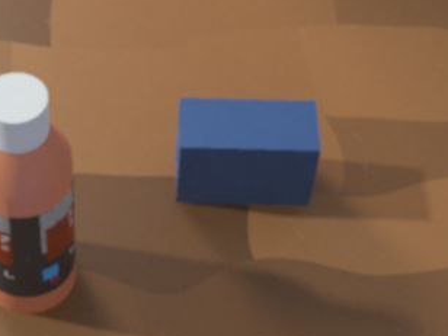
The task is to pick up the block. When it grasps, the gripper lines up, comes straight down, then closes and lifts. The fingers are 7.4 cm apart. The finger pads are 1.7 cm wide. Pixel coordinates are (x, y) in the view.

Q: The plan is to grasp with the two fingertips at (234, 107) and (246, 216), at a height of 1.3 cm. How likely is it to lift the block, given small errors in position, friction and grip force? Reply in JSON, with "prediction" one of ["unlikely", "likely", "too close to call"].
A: {"prediction": "likely"}
